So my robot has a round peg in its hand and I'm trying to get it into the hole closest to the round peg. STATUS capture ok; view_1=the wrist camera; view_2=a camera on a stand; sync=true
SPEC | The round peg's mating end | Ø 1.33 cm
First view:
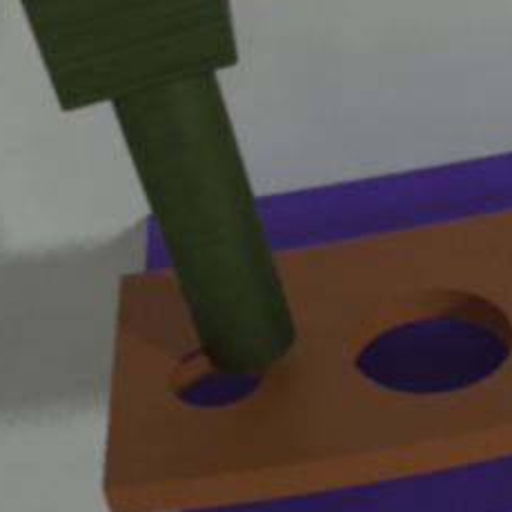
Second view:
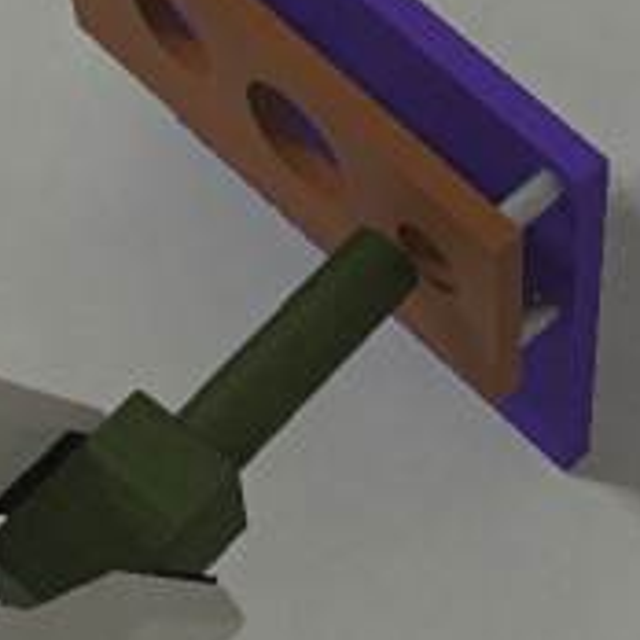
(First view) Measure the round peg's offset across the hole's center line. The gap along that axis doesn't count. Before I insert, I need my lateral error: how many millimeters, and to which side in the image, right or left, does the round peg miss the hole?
6 mm, right

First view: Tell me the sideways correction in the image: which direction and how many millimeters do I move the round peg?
Left, 6 mm

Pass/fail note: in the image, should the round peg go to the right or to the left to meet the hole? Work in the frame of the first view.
To the left

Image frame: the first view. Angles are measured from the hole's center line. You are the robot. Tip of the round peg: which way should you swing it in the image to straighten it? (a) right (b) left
b

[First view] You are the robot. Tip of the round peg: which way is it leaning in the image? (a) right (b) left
a

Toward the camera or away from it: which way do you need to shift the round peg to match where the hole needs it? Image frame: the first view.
Toward

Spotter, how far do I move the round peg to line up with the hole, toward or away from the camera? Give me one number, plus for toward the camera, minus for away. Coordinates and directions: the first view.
+1 mm
